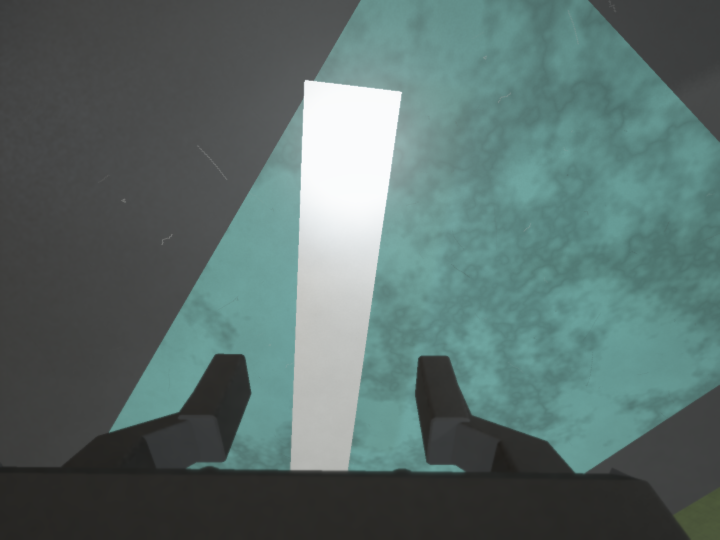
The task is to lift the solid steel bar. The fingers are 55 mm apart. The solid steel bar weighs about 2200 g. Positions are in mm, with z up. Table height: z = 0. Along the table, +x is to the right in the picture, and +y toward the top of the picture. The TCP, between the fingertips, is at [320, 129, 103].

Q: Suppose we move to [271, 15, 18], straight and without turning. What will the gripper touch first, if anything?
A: The solid steel bar

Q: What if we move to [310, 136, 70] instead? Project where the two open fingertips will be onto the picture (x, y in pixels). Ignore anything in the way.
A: [246, 304] and [383, 305]

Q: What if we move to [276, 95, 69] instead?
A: [184, 379] and [304, 381]

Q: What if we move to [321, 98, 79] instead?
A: [276, 393] and [405, 394]

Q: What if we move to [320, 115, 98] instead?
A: [258, 396] and [411, 397]
